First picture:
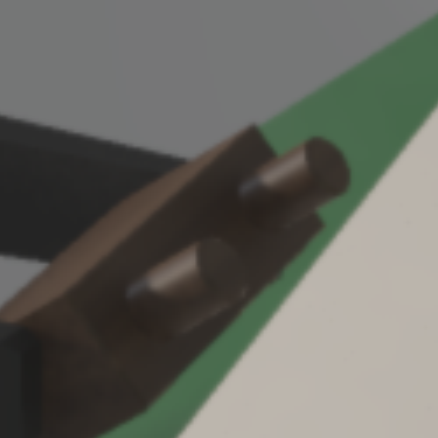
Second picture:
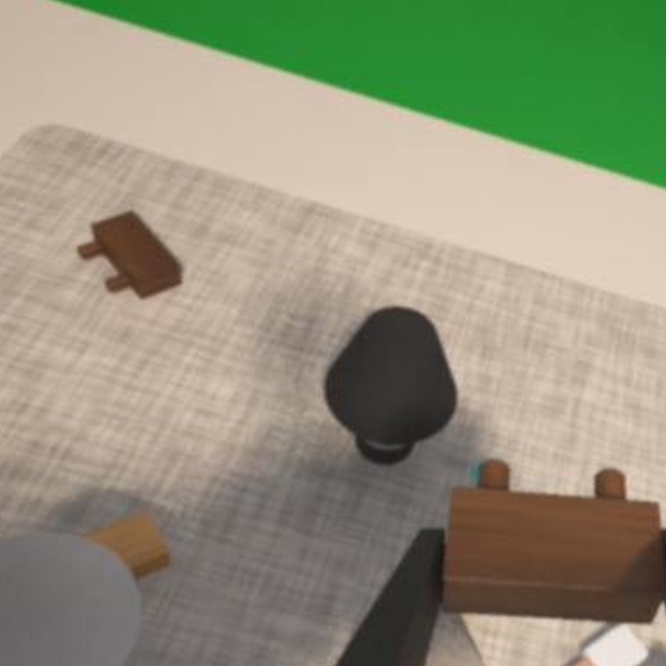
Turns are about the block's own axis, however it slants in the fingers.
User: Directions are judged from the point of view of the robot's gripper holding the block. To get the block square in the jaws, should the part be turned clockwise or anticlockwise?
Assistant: anticlockwise

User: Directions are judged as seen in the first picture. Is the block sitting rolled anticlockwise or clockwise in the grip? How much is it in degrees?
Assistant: anticlockwise, 8°

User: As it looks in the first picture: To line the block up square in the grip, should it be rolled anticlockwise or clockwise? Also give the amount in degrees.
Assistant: clockwise, 8°

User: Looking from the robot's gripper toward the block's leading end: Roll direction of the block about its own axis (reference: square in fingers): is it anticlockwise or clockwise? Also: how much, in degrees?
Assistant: clockwise, 8°
